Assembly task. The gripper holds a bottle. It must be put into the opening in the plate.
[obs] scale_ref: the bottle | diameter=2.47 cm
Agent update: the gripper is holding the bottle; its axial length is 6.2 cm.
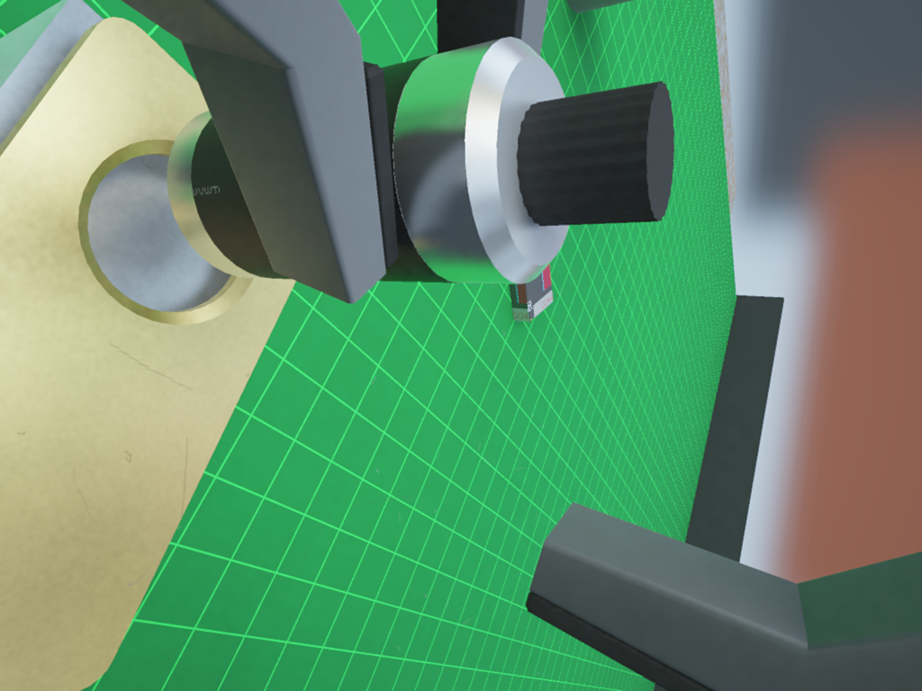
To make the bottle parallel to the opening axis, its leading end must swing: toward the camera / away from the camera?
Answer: Away
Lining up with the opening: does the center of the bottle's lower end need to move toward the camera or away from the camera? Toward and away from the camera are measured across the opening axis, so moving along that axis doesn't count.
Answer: Toward
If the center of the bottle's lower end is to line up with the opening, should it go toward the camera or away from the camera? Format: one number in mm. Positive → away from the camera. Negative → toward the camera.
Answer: -2
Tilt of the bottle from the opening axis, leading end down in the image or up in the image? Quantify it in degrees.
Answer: Down, 1°
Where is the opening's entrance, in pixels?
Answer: (182, 235)
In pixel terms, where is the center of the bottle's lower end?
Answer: (239, 196)
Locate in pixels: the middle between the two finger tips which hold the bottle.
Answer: (421, 192)
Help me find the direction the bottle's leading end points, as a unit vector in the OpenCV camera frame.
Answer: [-0.85, -0.08, 0.52]
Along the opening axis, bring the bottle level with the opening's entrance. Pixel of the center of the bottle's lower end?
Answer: (187, 200)
